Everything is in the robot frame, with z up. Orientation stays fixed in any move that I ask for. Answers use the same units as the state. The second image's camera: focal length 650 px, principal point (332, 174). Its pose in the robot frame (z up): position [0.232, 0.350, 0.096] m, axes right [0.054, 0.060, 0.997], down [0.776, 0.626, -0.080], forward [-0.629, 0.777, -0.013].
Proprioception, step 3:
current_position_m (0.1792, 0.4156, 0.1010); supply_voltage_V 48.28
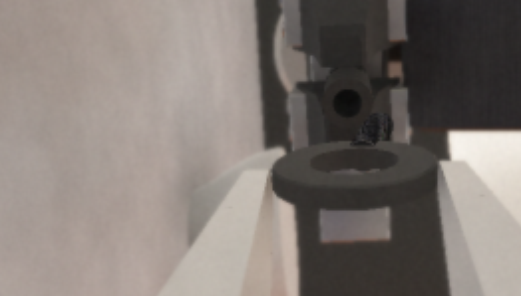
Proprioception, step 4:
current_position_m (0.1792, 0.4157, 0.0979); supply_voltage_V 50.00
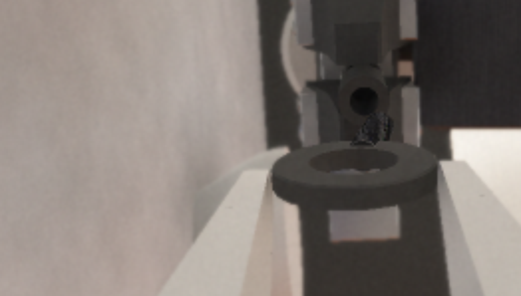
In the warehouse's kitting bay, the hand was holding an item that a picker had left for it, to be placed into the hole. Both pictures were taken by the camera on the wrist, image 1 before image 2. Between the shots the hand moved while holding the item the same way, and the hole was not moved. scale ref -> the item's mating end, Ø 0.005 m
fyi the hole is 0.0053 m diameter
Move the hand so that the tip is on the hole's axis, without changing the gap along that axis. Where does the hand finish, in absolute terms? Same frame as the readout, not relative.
(0.1778, 0.4137, 0.0956)
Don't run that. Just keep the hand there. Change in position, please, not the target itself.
(0.0000, 0.0000, 0.0000)
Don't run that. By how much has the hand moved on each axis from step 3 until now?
(0.0000, 0.0001, -0.0031)
